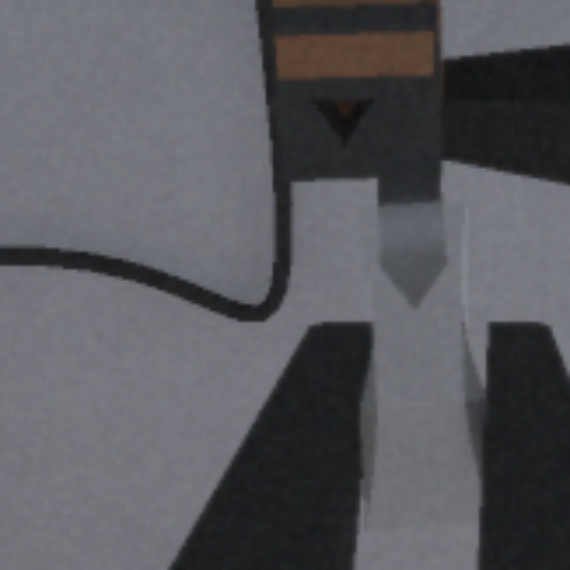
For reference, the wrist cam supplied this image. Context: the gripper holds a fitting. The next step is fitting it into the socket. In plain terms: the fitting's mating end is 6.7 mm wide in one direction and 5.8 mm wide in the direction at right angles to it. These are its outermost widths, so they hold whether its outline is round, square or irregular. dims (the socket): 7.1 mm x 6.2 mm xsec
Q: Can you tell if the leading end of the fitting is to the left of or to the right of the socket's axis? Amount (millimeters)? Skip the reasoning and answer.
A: Right, 7.4 mm
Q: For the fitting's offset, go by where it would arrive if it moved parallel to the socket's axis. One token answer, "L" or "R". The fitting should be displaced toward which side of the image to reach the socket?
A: L
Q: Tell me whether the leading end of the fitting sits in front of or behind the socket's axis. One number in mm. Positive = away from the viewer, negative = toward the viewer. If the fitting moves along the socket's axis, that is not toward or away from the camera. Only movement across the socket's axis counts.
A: 1.2
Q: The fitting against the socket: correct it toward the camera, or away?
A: toward the camera
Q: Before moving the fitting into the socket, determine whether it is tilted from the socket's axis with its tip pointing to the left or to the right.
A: Left
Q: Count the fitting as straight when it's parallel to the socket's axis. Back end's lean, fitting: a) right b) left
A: a
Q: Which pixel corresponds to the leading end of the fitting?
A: (407, 163)
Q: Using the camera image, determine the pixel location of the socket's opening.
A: (343, 115)
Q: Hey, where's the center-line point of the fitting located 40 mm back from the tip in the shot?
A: (424, 438)
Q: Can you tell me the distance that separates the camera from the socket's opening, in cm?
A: 21.1 cm
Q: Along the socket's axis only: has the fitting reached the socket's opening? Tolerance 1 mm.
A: No
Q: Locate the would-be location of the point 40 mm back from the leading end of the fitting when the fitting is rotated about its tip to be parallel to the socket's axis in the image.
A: (401, 436)
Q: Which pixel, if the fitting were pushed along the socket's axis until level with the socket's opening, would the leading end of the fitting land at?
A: (408, 126)
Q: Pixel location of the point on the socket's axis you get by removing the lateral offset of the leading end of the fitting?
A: (340, 152)
